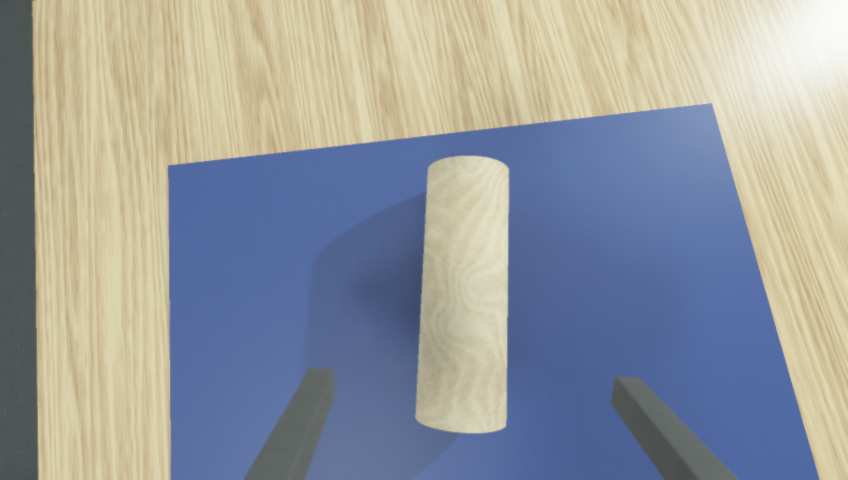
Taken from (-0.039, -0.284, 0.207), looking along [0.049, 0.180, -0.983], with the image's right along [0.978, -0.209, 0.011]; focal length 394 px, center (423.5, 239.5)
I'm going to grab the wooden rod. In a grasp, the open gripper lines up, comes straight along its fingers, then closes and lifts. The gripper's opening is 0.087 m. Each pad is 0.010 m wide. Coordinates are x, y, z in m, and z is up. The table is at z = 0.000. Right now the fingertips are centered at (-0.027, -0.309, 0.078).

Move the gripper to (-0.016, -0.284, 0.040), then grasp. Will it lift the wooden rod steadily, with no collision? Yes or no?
No
